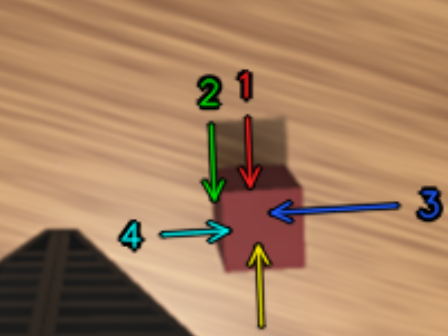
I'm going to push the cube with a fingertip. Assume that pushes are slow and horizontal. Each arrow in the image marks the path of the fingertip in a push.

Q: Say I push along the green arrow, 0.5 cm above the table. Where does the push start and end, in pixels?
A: From (211, 124) to (214, 199)

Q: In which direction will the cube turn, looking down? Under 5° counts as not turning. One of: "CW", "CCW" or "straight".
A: CCW
